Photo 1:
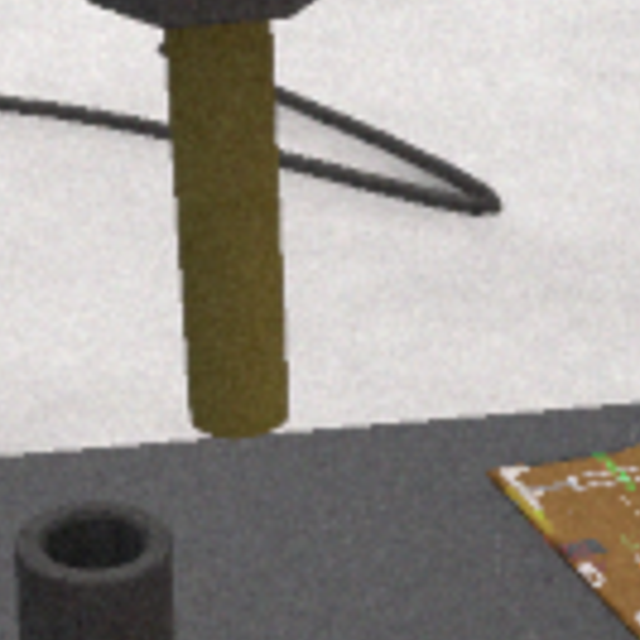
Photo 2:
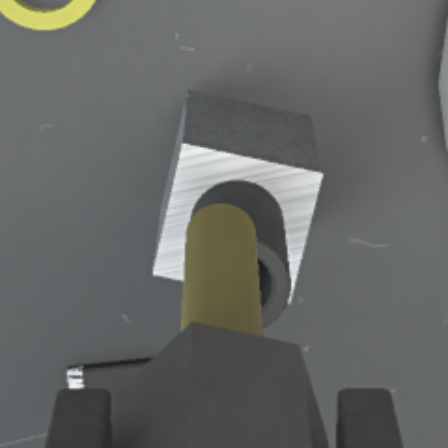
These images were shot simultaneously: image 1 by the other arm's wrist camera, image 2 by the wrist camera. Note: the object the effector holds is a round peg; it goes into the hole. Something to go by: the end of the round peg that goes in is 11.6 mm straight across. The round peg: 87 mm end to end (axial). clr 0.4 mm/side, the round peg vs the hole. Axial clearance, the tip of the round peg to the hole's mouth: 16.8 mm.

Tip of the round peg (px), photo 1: [239, 415]
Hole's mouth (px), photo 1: [93, 539]
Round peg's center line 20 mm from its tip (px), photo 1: [230, 256]
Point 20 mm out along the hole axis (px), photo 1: [89, 390]
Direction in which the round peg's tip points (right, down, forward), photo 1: [0.08, 0.90, 0.42]
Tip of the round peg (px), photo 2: [220, 235]
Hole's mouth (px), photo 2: [238, 286]
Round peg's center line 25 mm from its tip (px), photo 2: [221, 312]
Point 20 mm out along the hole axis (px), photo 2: [239, 339]
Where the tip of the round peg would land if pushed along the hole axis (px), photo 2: [221, 198]
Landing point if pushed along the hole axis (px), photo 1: [238, 540]
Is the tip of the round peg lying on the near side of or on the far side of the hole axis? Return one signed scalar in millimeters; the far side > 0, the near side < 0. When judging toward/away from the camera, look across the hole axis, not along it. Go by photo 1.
-0.5
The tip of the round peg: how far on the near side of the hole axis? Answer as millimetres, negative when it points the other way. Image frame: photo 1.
0.5
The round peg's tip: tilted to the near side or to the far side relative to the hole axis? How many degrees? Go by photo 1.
0 degrees
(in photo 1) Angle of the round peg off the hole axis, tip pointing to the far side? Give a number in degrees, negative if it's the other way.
0
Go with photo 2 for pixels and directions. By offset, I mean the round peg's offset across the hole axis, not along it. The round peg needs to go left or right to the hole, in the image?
Right
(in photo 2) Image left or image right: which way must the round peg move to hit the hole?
Image right
